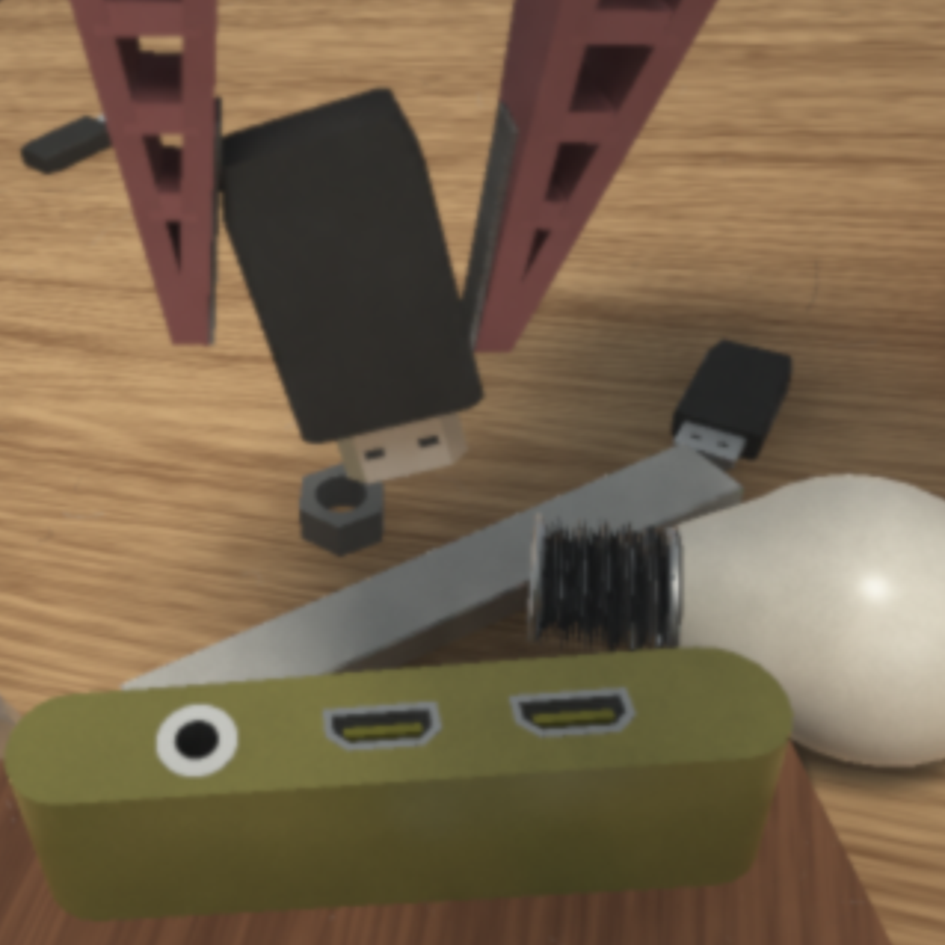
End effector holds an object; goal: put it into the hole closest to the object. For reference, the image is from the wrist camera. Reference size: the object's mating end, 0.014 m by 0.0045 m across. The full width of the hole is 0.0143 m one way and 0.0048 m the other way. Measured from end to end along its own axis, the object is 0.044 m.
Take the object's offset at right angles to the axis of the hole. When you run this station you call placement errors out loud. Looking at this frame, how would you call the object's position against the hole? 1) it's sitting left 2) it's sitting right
2
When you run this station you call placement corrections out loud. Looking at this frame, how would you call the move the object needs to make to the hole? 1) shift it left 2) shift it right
1
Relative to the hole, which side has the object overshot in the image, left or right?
Right
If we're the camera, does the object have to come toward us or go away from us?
away from us
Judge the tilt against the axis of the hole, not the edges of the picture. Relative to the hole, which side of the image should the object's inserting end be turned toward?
Left
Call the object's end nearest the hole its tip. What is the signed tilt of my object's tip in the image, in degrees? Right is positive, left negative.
11.7°
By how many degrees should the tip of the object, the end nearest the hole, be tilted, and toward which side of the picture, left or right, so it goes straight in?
11.7° to the left
